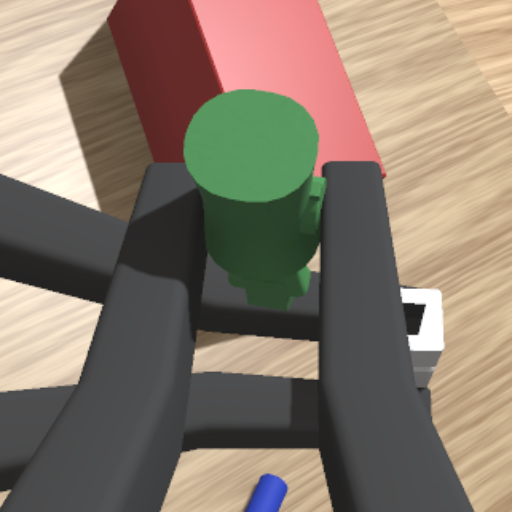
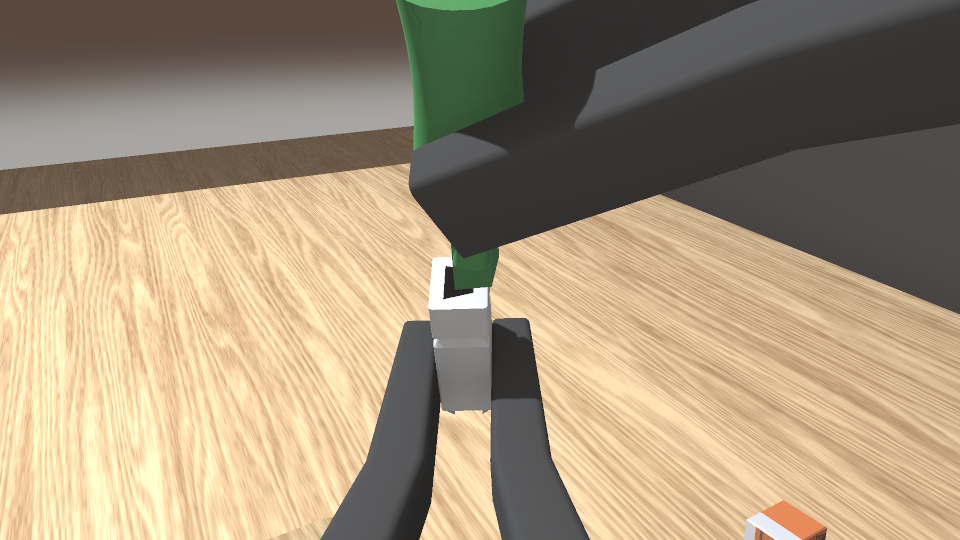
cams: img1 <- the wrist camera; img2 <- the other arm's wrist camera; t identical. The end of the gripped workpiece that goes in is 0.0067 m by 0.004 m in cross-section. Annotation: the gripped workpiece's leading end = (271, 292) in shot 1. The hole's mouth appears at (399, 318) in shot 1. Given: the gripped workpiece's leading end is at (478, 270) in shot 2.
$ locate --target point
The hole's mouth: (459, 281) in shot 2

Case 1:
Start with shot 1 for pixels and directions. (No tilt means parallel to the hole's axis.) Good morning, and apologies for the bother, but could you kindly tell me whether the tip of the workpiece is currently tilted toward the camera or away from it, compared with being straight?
Away
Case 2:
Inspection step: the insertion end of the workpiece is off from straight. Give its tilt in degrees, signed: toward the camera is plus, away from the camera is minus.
-2°
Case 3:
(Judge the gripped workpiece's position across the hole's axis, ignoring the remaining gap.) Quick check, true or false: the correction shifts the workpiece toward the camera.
False
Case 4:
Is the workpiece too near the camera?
Yes
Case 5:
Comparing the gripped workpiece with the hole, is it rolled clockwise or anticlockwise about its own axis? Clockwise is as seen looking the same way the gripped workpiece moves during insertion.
Clockwise
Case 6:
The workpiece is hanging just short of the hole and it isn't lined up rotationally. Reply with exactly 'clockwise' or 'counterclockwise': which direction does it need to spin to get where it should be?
counterclockwise
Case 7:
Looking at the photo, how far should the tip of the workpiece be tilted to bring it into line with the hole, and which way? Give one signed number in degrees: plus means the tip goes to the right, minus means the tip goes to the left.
-5°
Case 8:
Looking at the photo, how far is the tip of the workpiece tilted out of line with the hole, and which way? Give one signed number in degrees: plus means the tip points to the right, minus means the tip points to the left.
5°
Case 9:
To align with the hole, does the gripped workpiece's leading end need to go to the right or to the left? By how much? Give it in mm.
Right, 15.4 mm
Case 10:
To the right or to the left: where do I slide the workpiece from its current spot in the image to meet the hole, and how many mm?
To the right, 15.4 mm
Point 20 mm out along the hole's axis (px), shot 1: (420, 253)
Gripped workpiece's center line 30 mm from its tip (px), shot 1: (254, 171)
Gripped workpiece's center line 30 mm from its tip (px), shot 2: (465, 32)
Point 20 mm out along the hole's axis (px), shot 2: (447, 164)
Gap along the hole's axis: 16.8 mm
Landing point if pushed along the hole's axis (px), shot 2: (485, 369)
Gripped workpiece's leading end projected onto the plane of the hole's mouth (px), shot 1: (266, 344)
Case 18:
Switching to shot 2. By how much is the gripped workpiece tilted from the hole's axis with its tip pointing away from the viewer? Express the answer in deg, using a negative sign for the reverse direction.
5
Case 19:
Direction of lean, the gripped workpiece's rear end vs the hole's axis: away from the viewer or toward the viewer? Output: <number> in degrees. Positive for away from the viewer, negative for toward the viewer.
-5
